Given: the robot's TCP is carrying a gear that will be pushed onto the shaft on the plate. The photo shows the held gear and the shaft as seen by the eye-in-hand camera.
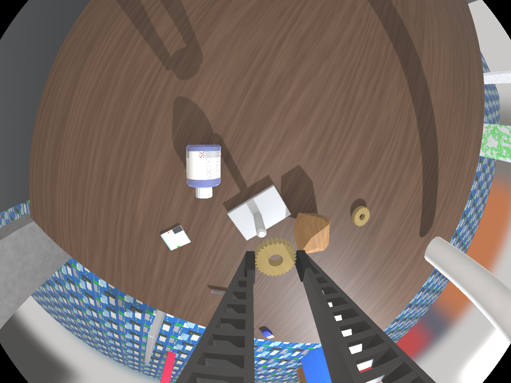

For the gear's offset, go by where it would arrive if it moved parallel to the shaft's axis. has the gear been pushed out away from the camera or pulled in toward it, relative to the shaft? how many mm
pulled in toward the camera, 3.4 mm
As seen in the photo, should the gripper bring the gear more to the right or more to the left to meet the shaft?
It should bring it more to the left.
